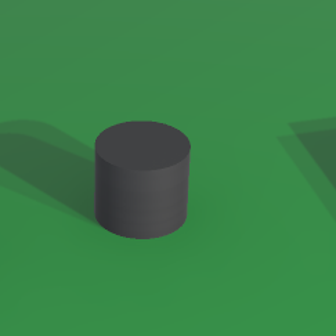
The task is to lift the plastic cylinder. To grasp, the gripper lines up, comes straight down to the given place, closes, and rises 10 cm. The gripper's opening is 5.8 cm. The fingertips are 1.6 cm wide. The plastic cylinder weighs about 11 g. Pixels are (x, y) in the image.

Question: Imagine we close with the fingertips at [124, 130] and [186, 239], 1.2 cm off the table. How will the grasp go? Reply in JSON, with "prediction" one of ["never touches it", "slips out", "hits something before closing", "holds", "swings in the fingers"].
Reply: {"prediction": "holds"}
